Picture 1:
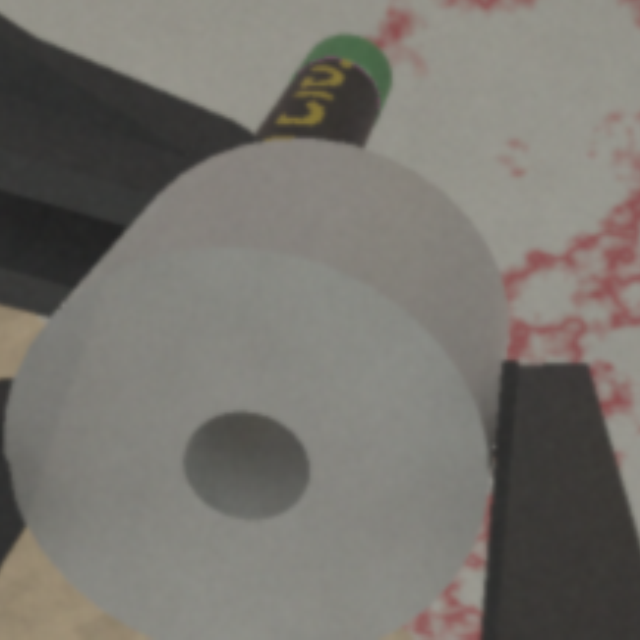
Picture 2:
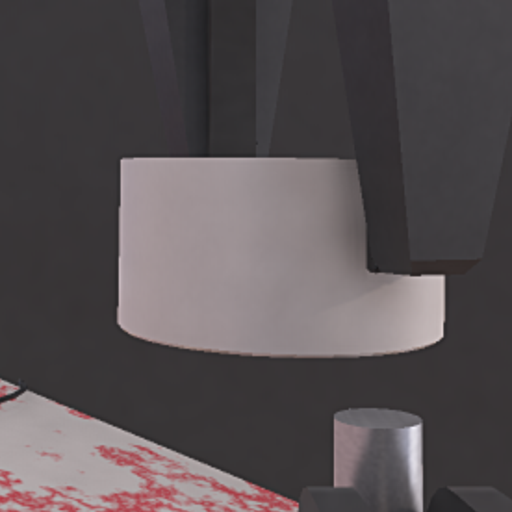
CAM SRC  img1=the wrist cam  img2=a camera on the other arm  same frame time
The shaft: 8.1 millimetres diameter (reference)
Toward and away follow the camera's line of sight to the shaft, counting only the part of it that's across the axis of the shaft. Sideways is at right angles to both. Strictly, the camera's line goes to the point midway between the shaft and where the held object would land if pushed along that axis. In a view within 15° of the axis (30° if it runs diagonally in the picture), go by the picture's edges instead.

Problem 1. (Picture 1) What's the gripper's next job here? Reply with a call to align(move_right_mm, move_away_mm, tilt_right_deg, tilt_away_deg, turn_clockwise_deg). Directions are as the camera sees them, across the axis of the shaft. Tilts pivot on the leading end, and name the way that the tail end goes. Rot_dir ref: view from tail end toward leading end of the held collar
align(-7.9, 9.1, 2, -1, 0)
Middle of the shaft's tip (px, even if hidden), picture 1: (214, 318)
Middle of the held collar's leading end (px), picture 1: (313, 319)
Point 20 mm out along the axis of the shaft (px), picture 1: (125, 479)
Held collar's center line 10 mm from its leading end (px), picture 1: (277, 398)
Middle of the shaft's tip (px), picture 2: (377, 418)
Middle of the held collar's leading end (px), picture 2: (277, 325)
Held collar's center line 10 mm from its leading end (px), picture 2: (279, 229)
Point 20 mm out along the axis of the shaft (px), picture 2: (376, 204)
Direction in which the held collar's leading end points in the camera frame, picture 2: [-0.02, 1.00, 0.00]
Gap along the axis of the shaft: 7.5 mm
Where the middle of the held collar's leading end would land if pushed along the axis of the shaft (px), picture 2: (277, 398)
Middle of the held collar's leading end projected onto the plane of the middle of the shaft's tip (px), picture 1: (332, 271)
